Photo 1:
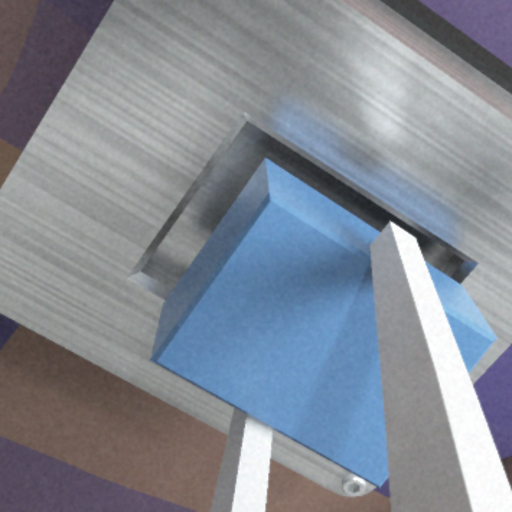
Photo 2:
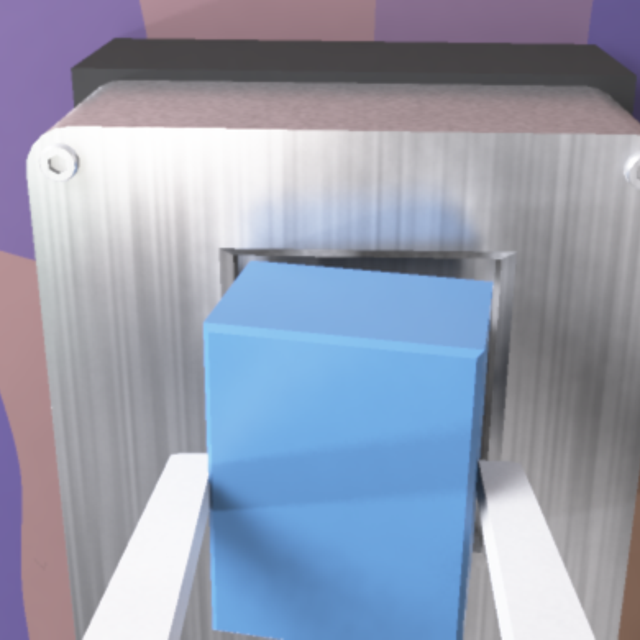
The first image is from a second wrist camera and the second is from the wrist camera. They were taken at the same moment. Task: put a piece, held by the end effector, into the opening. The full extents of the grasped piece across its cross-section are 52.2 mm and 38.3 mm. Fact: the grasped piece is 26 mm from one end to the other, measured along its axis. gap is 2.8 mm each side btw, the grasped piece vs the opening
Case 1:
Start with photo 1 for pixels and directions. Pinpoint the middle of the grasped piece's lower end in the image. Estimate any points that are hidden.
x=315, y=292
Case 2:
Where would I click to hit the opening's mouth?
x=301, y=270
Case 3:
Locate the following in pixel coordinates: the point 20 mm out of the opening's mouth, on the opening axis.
x=299, y=322
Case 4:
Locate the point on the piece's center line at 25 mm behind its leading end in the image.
x=327, y=348
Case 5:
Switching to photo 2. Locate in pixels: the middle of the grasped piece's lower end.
x=365, y=415
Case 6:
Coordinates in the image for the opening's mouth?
x=364, y=418
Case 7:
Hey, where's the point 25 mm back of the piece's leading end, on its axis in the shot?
x=337, y=501
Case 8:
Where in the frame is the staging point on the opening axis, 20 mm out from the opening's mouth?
x=365, y=484
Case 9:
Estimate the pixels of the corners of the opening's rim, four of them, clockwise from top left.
x=231, y=259, x=503, y=263, x=482, y=559, x=241, y=556
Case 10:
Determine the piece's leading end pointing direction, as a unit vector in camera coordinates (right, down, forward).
[0.18, -0.34, 0.92]
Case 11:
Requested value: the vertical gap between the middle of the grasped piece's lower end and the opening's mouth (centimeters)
0.5 cm
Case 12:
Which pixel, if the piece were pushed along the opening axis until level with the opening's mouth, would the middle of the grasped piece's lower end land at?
x=365, y=399
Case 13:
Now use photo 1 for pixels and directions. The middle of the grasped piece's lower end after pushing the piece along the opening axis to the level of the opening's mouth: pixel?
x=315, y=279
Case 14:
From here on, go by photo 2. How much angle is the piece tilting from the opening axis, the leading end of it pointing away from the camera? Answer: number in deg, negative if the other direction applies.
0.5
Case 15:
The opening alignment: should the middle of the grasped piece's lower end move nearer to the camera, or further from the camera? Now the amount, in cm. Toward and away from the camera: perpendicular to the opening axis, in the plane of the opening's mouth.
Further, 0.4 cm
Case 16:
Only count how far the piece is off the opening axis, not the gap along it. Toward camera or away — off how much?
4 mm toward the camera.
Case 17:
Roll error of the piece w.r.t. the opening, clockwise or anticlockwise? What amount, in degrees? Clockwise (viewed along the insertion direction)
Clockwise, 0.6°
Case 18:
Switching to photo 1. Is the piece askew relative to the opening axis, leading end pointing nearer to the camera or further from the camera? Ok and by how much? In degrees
Further, 8.0°
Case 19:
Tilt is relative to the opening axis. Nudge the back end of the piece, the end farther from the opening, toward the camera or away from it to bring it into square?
Away from it
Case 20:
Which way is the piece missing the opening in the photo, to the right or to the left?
It's missing it to the right.
